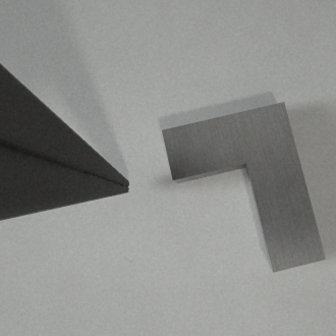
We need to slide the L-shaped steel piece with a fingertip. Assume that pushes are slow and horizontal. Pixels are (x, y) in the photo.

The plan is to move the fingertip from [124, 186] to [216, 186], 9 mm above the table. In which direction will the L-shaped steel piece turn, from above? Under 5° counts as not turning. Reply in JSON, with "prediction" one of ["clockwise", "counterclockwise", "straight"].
{"prediction": "straight"}
